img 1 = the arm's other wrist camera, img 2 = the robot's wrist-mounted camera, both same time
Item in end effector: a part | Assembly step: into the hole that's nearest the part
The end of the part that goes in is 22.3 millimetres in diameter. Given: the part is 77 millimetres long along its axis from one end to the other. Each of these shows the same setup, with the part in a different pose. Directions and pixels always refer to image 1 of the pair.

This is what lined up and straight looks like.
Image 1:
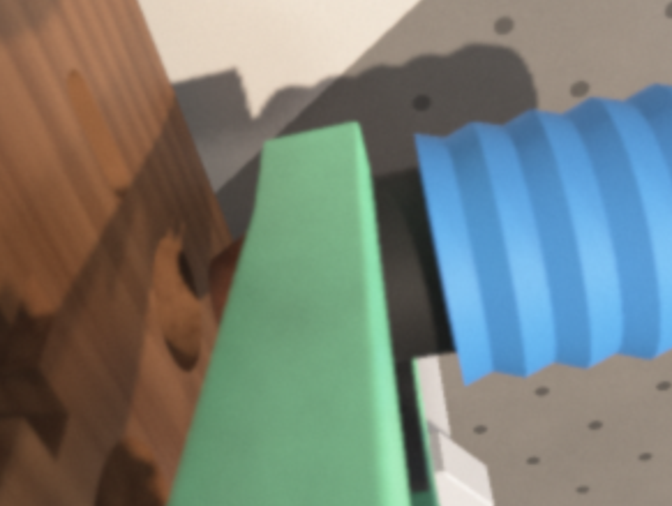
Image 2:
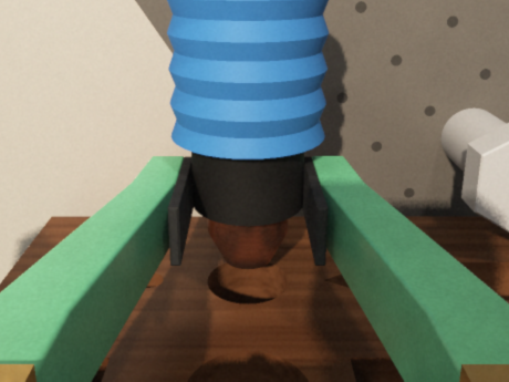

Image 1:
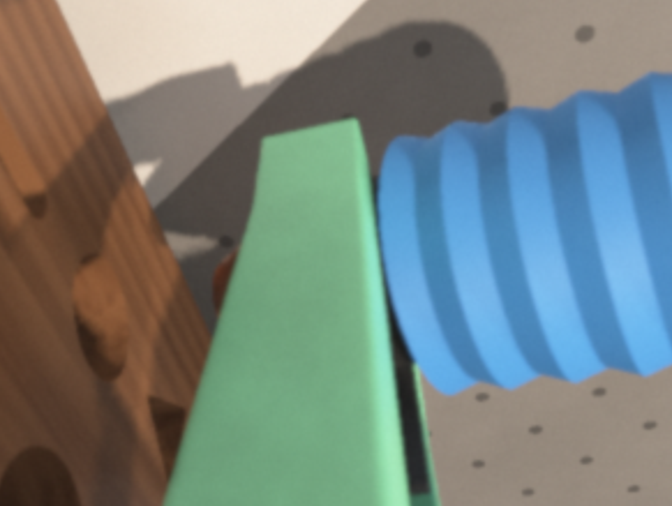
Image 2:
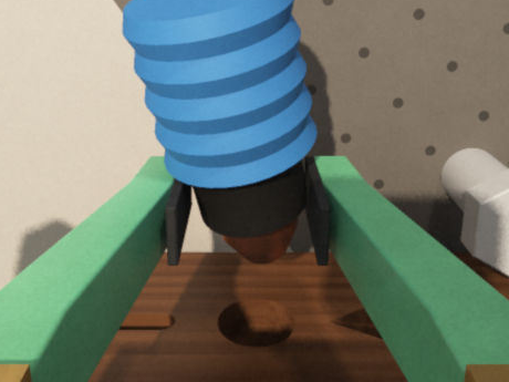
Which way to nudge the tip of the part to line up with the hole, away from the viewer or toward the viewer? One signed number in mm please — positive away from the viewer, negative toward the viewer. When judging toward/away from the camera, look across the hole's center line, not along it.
-3
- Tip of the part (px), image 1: (232, 297)
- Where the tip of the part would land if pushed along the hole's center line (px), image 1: (109, 318)

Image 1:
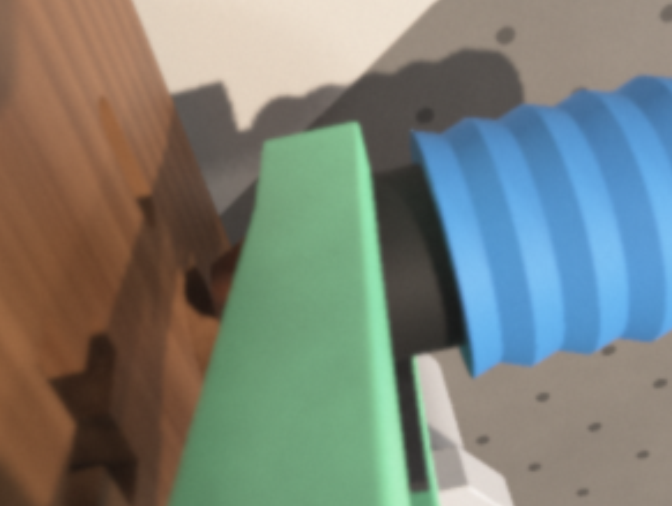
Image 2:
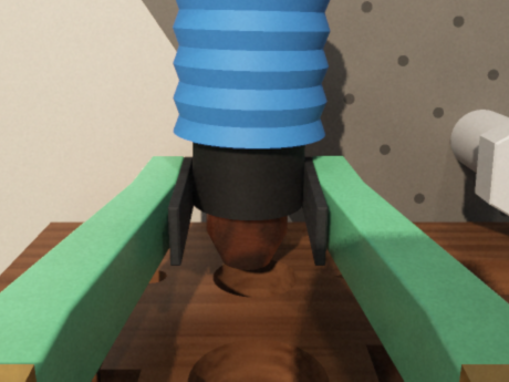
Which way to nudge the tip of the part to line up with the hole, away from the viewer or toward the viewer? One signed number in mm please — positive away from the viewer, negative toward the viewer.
-1
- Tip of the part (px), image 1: (221, 302)
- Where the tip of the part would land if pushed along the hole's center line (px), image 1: (202, 306)

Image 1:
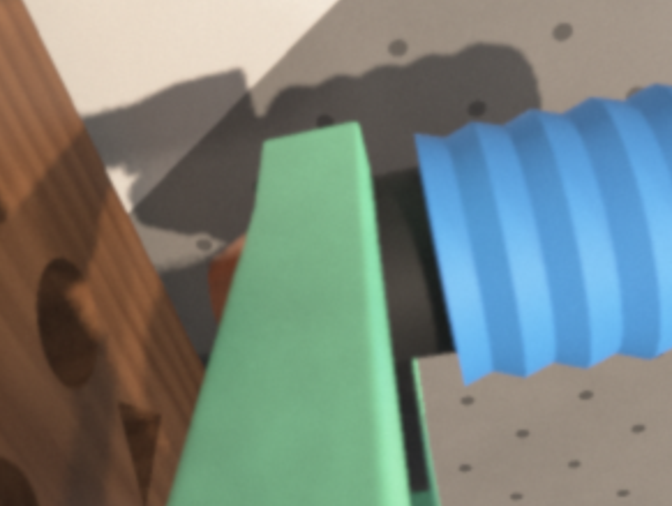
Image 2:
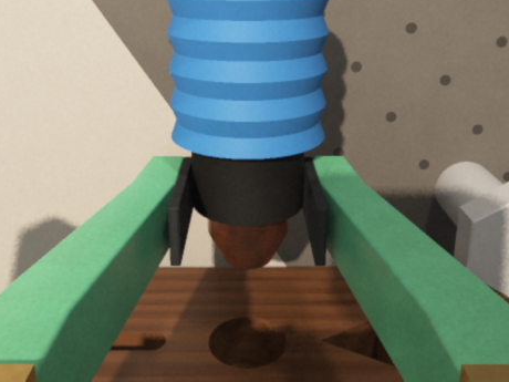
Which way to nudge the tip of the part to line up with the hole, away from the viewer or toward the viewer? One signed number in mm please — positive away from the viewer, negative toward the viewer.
0
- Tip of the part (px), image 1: (220, 296)
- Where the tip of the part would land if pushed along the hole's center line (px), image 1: (70, 323)

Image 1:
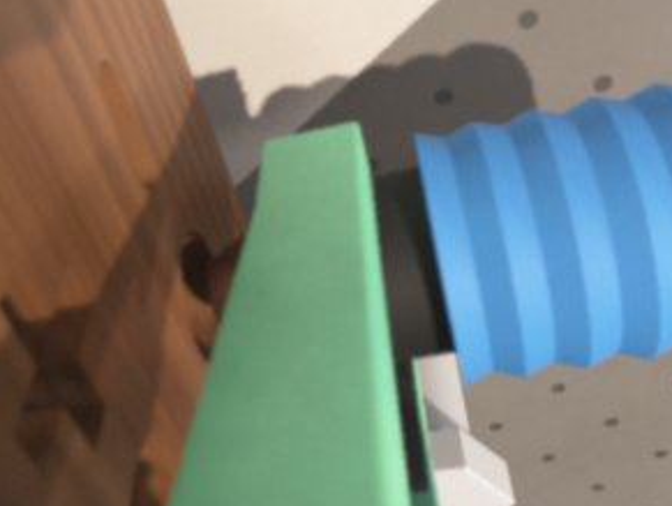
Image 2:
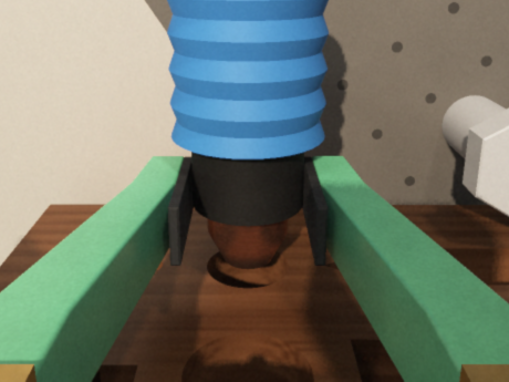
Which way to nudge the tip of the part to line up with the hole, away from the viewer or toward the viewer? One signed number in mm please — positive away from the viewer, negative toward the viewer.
0
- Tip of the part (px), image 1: (220, 296)
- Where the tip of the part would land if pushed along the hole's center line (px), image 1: (204, 299)
